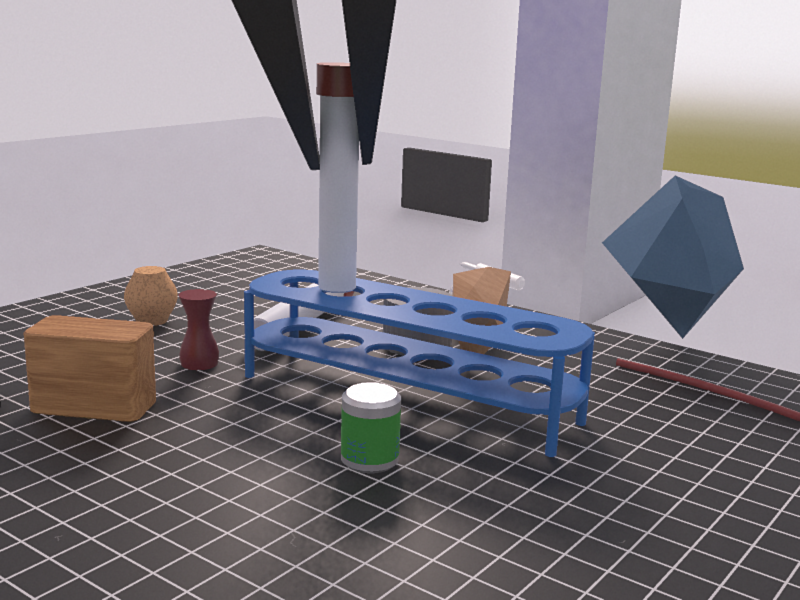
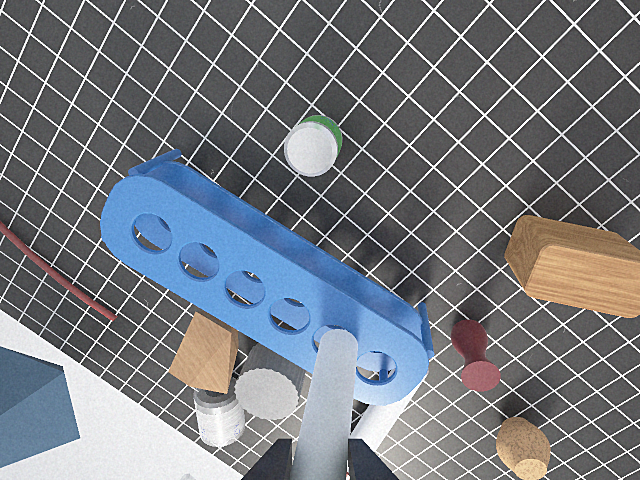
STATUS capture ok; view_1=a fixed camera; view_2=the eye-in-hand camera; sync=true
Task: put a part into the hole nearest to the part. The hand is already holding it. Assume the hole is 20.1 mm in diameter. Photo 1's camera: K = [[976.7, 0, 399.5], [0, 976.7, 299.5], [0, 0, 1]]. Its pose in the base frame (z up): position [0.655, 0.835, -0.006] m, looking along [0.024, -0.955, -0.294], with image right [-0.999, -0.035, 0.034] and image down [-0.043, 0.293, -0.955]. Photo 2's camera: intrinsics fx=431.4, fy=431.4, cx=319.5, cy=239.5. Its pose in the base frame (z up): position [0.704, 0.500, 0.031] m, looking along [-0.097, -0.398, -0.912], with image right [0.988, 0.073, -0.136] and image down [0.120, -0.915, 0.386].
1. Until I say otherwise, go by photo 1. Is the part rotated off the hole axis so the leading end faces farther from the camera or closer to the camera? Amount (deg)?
0 deg
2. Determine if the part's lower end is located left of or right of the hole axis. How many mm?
Left, 3 mm
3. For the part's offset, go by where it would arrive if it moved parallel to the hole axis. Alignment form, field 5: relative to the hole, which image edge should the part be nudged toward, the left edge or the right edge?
Right edge
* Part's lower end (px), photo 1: [337, 288]
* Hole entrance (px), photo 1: [343, 290]
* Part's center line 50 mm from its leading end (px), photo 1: [338, 189]
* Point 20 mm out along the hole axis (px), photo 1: [344, 251]
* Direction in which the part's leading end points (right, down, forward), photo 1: [-0.03, 0.96, 0.29]
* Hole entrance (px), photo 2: [332, 342]
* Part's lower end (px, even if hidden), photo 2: [339, 343]
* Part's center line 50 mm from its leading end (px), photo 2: [326, 422]
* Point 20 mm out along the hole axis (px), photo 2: [328, 369]
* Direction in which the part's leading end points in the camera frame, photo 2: [0.14, -0.39, 0.91]
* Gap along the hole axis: 1 mm
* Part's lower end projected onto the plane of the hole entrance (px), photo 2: [339, 342]
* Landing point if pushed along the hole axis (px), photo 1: [337, 290]
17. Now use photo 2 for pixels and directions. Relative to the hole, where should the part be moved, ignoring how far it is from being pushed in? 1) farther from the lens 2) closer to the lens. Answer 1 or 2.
1
